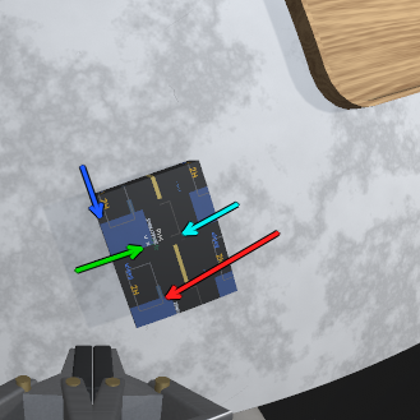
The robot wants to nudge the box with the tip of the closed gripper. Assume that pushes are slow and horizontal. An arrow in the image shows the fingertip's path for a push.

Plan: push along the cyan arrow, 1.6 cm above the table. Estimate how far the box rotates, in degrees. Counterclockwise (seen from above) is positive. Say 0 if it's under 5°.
0

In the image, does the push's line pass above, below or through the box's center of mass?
Through it

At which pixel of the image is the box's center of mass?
(164, 242)

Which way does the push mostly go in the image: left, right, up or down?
left
